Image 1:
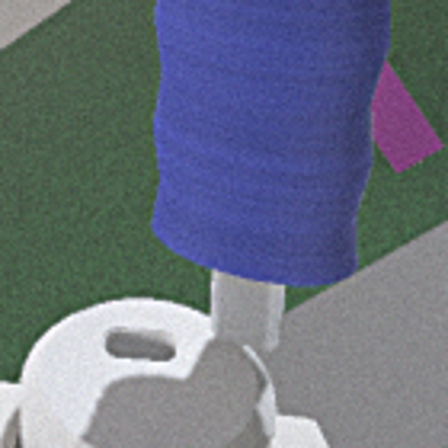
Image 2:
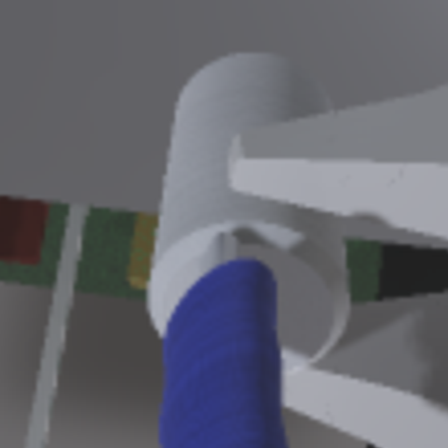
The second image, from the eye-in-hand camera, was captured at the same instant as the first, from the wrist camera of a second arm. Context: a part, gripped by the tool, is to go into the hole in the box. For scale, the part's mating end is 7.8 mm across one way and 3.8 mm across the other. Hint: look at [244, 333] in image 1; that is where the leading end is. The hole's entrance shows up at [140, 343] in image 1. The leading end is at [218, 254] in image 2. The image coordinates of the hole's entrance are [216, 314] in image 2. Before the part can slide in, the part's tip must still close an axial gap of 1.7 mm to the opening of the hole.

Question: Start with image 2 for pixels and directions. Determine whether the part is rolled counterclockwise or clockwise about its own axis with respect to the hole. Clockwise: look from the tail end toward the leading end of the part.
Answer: clockwise

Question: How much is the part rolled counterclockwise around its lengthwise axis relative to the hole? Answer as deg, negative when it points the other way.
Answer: -17

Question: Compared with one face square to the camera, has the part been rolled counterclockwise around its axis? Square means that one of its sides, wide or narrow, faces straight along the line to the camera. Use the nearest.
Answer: no

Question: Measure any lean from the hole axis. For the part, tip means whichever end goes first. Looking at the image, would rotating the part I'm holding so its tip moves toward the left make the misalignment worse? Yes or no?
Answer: Yes

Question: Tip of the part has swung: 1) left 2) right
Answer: 1

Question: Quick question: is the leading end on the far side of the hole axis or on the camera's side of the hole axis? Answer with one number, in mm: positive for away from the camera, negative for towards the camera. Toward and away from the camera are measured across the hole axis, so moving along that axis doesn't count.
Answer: -12

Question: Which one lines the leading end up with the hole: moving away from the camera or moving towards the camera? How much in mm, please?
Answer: away, 12 mm

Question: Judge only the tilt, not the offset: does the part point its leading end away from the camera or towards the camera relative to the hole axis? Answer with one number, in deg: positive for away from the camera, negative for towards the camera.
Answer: -2

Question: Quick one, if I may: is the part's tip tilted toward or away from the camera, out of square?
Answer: Toward

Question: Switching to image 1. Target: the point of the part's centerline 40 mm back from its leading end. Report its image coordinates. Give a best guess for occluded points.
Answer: [268, 15]

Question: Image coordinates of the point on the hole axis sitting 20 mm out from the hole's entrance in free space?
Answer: [149, 196]

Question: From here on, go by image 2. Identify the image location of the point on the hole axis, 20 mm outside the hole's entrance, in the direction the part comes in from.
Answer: [208, 419]

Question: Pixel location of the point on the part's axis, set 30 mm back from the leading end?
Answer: [220, 428]

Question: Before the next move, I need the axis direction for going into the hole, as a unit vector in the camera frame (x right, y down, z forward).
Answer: [0.12, -0.50, 0.86]

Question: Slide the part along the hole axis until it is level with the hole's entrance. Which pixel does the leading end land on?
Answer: [218, 246]

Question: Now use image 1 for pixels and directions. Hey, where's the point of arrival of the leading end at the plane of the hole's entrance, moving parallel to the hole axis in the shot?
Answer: [242, 345]
